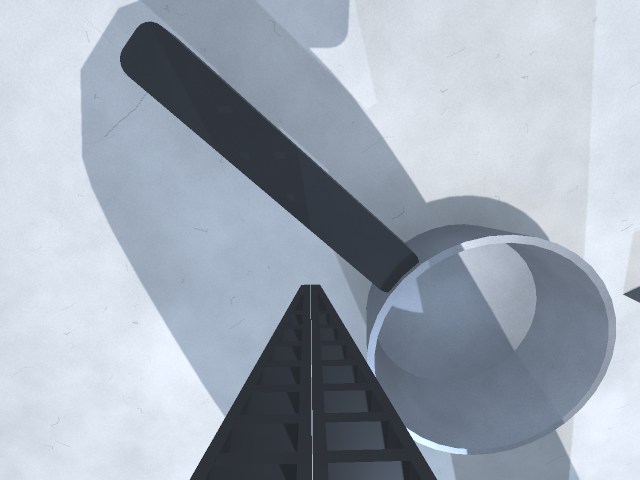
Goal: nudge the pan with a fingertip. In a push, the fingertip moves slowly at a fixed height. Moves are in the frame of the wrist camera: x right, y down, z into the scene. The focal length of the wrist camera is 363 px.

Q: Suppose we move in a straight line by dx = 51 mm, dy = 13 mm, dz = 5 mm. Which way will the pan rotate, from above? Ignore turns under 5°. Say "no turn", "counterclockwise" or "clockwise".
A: no turn
